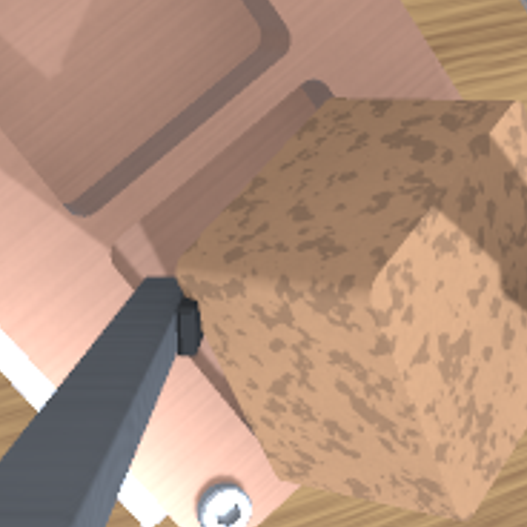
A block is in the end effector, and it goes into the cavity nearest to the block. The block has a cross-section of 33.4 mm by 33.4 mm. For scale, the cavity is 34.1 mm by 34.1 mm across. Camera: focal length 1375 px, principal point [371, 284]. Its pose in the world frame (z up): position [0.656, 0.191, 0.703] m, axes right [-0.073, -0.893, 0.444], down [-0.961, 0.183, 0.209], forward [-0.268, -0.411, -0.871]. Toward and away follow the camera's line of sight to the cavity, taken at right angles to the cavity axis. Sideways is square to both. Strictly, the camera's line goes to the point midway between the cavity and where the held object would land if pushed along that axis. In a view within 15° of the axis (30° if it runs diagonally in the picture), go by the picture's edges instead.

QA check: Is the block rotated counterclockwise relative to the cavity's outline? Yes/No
No
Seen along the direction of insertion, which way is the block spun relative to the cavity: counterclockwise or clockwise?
It's spun clockwise.
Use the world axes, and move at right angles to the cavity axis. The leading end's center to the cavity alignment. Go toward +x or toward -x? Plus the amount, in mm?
+x, 0.5 mm
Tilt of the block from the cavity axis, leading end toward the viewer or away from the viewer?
Toward
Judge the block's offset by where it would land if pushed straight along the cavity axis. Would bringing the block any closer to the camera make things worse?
Yes
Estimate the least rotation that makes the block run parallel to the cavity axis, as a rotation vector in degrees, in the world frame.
[-28, 0, 0]
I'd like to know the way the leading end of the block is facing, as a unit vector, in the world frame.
[-0.01, 0.47, -0.88]
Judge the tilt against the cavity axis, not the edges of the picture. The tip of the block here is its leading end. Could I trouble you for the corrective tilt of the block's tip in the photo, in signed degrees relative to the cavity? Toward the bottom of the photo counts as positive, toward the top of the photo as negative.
-16°
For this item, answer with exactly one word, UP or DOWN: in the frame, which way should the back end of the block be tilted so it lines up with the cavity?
DOWN
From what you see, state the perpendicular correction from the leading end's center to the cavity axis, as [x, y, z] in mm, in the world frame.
[0.5, -2.1, 0.0]
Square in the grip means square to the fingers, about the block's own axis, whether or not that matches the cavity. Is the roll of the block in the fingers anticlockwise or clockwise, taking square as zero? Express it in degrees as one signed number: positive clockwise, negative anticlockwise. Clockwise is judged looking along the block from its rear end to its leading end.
-32
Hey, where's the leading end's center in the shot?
[308, 288]
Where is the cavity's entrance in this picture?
[290, 264]
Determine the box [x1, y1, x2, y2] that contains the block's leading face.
[170, 90, 417, 488]
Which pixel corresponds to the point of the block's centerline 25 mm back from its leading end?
[491, 310]
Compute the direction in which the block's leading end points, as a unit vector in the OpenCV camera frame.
[-0.81, -0.09, 0.58]
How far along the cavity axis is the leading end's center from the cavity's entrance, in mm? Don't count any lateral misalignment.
10.1 mm
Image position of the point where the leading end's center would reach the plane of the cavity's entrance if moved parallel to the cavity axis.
[275, 271]
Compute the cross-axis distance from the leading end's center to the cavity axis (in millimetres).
2.1 mm
